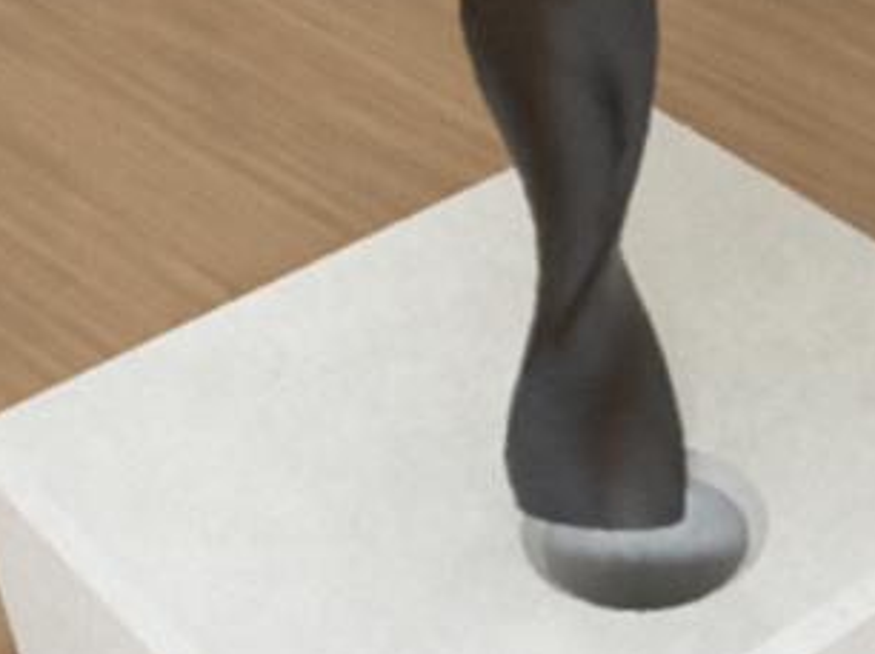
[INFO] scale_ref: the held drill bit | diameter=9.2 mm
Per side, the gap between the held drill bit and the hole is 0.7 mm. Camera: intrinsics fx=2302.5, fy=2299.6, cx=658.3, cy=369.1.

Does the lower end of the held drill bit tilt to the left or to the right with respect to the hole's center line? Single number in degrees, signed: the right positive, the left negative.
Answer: 0
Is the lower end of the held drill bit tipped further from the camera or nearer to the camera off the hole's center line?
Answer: nearer
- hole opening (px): (644, 524)
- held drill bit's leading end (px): (599, 510)
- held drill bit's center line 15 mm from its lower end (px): (577, 234)
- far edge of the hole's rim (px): (638, 457)
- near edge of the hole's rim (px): (651, 596)
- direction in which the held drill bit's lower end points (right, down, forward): [0.06, 0.91, 0.41]
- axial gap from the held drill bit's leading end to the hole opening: 1.2 mm
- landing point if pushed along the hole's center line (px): (601, 527)
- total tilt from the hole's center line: 14°
